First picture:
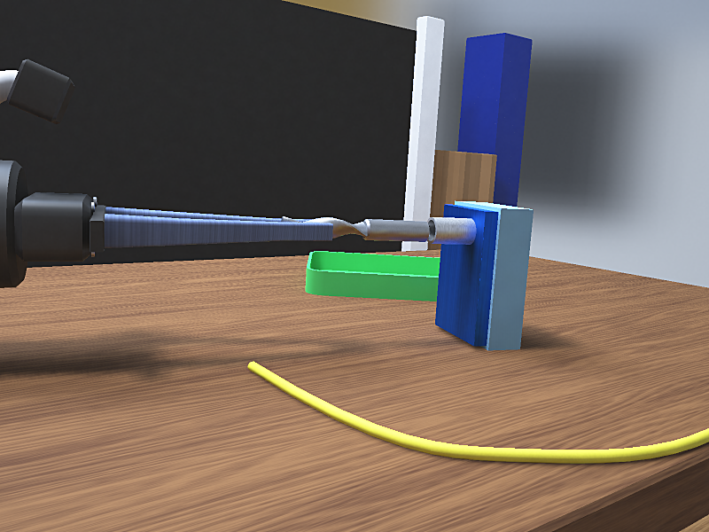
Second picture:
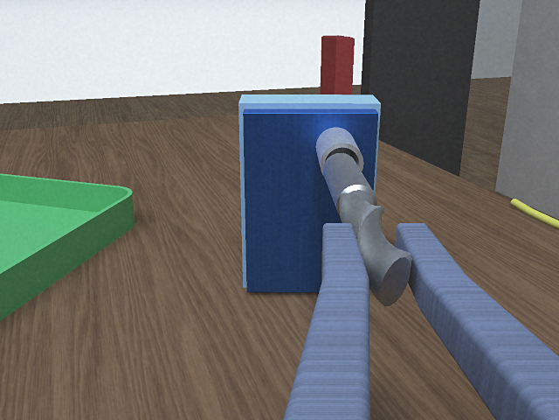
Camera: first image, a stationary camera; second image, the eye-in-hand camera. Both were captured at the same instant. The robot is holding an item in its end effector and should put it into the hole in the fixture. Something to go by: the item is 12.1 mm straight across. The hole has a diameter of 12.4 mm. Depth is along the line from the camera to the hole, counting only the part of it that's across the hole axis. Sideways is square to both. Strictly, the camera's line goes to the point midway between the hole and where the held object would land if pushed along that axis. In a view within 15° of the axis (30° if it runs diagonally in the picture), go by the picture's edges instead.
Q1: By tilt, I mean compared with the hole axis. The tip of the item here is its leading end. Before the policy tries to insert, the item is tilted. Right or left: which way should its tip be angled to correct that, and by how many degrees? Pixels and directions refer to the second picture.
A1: Right, 2 degrees
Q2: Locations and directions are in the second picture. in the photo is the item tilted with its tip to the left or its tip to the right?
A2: left
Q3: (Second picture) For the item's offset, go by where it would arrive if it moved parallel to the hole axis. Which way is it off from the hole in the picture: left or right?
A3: Left
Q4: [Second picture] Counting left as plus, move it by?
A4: -1.4 mm
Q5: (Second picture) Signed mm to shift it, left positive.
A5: -1.4 mm
